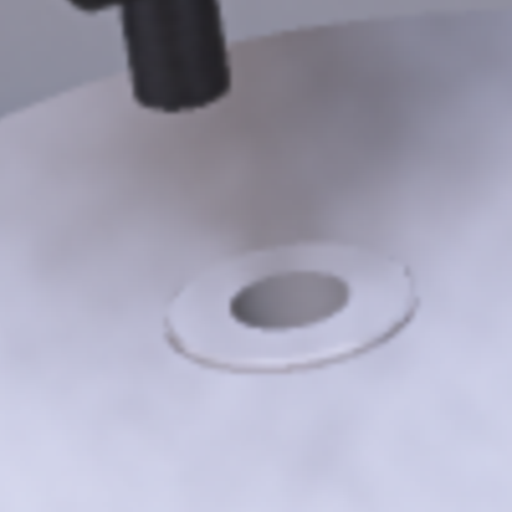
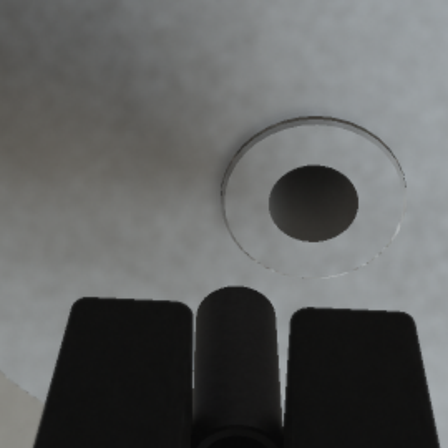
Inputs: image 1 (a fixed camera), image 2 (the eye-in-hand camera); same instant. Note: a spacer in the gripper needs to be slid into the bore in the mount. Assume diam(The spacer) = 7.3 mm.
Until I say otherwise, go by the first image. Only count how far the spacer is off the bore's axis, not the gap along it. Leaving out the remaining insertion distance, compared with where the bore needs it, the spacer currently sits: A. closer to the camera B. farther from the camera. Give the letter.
B

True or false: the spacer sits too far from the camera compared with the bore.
True
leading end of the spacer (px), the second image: (235, 318)
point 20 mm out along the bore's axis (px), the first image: (250, 61)

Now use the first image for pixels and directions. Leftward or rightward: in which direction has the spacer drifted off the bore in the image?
Leftward

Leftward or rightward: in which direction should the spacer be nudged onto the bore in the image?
Rightward
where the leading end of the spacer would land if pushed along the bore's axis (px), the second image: (240, 227)
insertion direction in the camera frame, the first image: [0.07, 0.84, 0.53]
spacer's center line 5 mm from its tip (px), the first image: (172, 28)
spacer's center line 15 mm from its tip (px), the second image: (237, 434)
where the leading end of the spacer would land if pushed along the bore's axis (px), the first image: (214, 274)
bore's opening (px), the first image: (290, 300)
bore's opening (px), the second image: (313, 204)
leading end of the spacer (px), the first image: (182, 88)

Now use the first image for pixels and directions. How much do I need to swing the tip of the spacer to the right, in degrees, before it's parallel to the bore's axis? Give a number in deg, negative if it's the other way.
0
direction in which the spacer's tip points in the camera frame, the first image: [0.05, 0.83, 0.56]

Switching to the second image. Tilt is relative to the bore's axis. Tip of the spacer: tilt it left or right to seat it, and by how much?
Right by 2°
